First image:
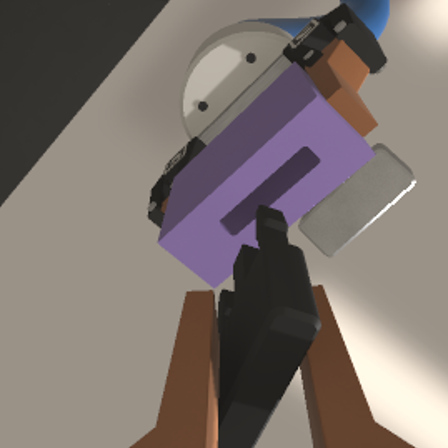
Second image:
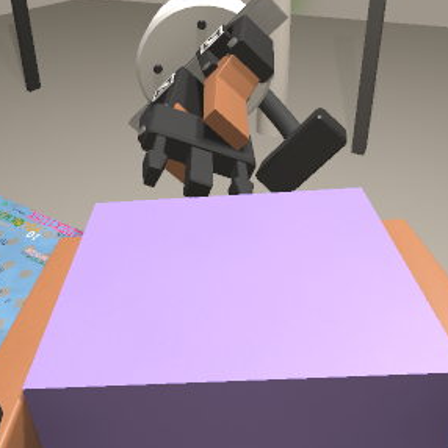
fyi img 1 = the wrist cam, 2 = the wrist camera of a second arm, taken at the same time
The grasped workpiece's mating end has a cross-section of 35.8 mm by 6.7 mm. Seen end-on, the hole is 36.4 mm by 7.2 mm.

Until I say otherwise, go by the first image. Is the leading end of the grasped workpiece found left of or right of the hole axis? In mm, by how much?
Left, 7.1 mm
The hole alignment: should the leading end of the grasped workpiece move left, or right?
Right
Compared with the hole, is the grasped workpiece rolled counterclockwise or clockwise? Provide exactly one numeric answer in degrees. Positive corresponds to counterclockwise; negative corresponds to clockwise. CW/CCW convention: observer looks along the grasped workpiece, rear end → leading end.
25
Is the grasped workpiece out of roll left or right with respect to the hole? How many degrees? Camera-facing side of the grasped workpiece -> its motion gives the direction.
Left, 25 deg
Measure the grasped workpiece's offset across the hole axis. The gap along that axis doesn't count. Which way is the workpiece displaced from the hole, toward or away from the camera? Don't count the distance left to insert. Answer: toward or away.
away
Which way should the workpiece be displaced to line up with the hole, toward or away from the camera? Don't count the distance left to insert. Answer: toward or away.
toward
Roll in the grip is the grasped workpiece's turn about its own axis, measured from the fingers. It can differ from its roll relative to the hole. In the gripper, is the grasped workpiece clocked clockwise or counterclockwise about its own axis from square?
Clockwise
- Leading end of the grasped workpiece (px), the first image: (249, 256)
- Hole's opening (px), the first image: (267, 193)
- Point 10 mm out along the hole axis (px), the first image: (270, 210)
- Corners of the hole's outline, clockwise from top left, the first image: (216, 223), (305, 144), (322, 160), (233, 237)
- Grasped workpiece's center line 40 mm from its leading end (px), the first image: (257, 386)
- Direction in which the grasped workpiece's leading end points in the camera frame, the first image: [0.04, -0.35, 0.94]
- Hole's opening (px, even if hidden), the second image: (242, 236)
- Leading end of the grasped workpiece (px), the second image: (197, 191)
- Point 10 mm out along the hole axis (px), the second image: (239, 211)
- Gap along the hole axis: 16.5 mm
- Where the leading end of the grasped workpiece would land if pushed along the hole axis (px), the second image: (196, 228)
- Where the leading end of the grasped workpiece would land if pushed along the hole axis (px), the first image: (247, 223)
